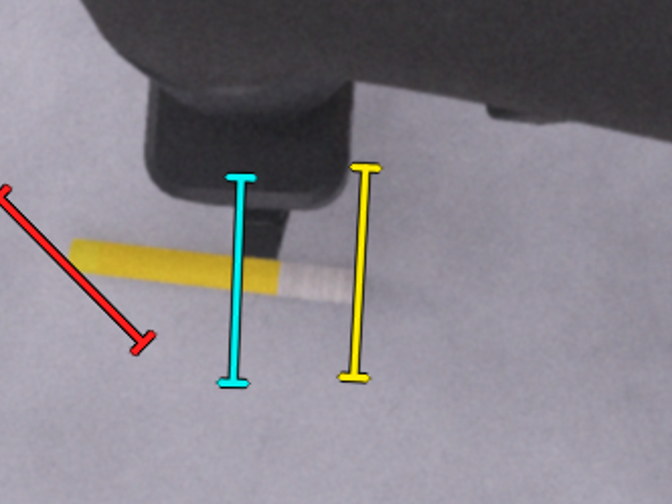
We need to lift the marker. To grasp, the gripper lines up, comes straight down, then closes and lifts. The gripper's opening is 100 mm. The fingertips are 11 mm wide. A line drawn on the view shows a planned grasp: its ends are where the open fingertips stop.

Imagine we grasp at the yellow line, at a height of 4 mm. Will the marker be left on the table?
No.
